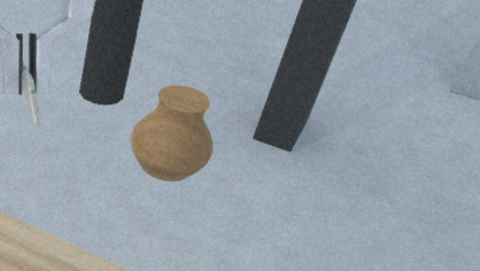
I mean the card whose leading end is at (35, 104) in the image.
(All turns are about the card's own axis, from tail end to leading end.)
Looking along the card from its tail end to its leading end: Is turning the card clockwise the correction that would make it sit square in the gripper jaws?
No

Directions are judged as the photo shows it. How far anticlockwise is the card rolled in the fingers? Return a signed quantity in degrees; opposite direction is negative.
14

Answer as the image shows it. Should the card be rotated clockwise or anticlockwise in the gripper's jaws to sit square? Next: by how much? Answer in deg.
Clockwise, 14°

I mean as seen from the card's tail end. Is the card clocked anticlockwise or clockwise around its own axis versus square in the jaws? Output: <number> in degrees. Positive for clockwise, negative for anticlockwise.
14
